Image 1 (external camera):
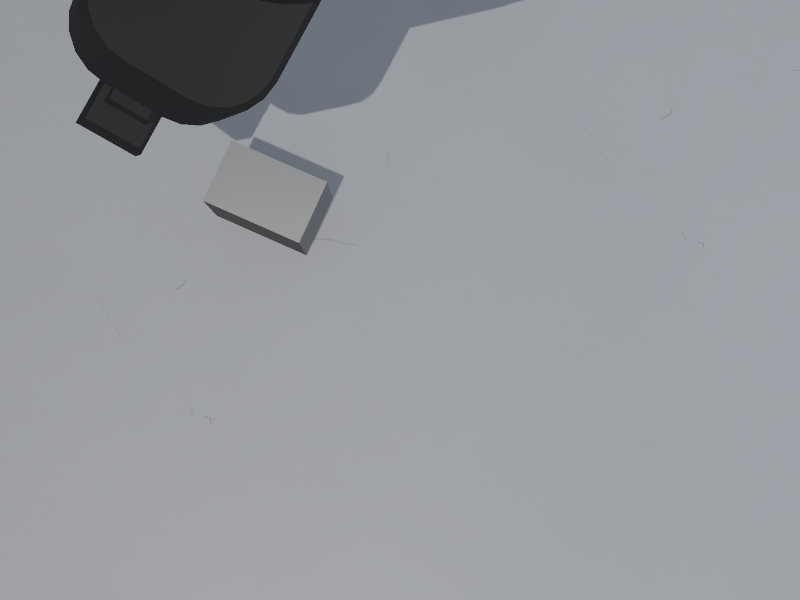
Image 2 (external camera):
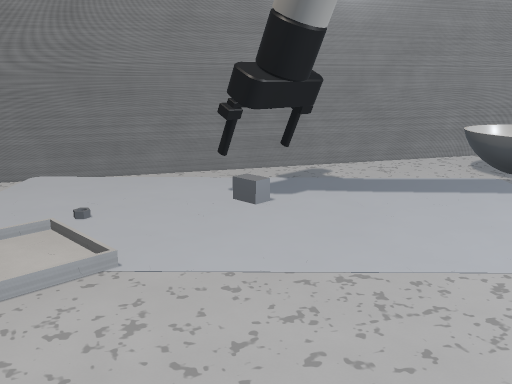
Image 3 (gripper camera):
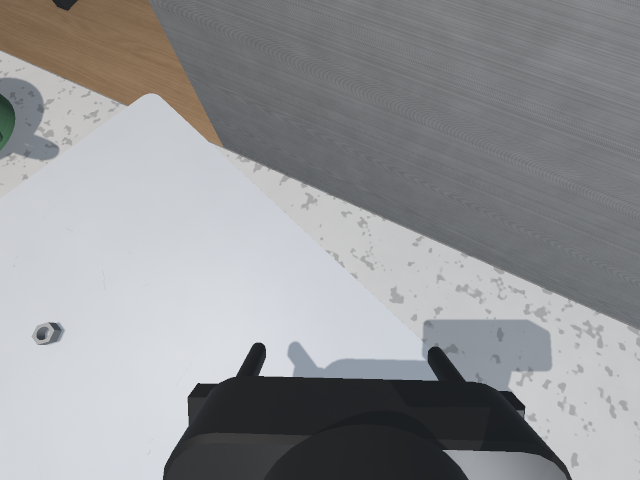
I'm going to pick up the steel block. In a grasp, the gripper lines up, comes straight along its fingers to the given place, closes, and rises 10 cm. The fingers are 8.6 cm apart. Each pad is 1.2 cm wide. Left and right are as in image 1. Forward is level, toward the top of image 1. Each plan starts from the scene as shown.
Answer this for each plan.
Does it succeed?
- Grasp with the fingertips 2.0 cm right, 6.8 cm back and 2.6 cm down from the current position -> Yes
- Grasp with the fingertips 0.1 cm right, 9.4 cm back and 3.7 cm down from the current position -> No
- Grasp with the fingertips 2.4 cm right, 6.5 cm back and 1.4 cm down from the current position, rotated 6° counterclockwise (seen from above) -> No
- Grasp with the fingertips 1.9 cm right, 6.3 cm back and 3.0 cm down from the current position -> Yes
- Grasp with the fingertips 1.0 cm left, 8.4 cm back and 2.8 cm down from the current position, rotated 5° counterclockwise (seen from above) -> No
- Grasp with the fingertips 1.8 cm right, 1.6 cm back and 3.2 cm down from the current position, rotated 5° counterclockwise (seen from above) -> No
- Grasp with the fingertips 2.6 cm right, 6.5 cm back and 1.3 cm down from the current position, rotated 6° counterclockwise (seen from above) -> No
